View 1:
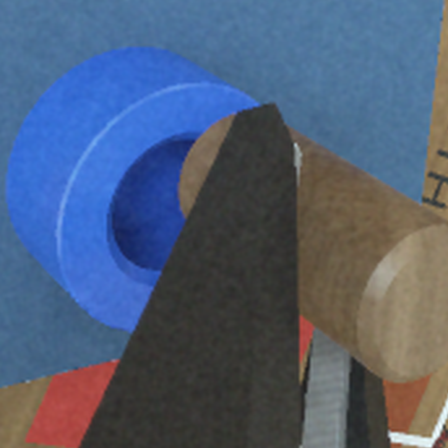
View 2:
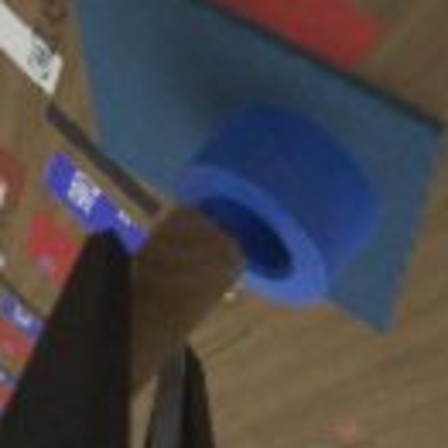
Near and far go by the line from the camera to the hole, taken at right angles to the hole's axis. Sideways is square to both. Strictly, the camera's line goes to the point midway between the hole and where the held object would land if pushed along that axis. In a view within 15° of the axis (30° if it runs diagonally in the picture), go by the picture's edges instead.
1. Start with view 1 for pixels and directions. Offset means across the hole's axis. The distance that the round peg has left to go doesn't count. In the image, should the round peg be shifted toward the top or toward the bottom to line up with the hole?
Toward the bottom

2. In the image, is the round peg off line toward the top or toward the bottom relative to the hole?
Toward the top

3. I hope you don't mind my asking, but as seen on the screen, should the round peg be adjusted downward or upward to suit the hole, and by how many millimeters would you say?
Downward, 8 mm

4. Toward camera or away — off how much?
2 mm away from the camera.

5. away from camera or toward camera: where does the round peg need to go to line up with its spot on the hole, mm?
toward camera, 2 mm
